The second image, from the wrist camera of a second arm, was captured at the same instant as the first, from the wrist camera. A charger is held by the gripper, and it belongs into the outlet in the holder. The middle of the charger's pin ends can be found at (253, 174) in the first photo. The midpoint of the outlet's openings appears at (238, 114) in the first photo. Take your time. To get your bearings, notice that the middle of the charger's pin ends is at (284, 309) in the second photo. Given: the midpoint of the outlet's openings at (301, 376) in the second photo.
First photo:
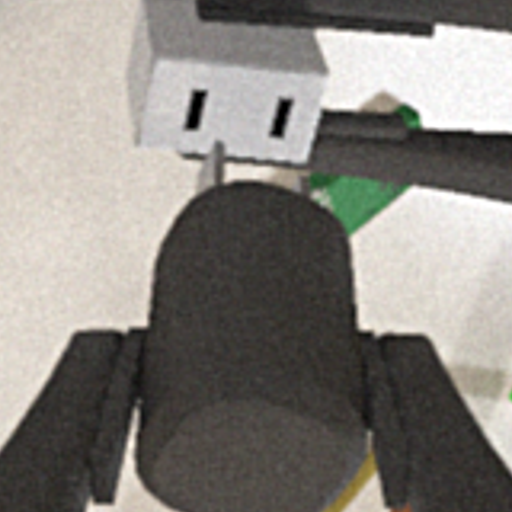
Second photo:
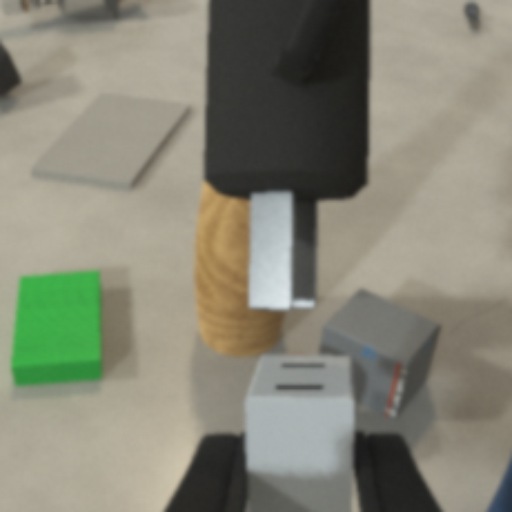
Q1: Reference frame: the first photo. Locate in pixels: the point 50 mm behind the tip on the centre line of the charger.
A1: (250, 436)

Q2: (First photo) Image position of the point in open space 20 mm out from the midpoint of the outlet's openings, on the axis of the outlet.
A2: (260, 198)

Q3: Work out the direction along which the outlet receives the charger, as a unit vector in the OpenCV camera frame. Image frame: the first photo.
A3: [-0.14, -0.70, 0.70]

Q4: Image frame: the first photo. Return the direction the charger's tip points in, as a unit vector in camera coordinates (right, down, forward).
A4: [0.02, -0.67, 0.74]

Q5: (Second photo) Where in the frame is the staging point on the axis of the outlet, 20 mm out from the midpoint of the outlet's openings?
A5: (300, 250)

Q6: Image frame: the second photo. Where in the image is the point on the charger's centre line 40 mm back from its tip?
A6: (289, 56)

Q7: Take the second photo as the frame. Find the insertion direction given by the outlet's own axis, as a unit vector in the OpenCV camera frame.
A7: [0.01, 0.93, 0.36]

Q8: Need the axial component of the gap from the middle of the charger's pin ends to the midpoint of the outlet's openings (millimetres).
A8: 11.0 mm

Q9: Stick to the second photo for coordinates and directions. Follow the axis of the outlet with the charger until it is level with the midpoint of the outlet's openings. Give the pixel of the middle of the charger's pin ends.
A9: (284, 377)

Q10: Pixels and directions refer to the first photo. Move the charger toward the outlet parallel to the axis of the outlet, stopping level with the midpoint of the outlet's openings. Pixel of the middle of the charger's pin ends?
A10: (241, 129)

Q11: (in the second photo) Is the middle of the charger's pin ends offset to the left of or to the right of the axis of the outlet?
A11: left

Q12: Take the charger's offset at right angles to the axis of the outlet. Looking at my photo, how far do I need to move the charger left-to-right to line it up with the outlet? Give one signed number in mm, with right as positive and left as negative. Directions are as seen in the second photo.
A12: +2.6 mm

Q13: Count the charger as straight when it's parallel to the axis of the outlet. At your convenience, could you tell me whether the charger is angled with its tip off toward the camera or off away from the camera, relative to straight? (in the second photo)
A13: Toward

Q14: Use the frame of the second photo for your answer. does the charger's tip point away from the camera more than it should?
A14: no

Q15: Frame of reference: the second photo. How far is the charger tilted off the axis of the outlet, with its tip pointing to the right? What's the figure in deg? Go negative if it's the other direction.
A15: -1

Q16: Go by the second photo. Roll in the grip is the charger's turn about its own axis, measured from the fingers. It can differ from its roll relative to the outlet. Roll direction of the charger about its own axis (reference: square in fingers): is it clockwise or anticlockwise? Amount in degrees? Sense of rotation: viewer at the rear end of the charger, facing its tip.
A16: clockwise, 26 degrees

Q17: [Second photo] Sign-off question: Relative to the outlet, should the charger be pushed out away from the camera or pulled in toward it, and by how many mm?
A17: Out away from the camera, 0.8 mm

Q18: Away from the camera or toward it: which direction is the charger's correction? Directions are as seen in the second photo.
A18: Away from the camera.

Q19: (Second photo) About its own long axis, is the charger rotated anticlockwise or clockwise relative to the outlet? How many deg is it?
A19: clockwise, 14 degrees
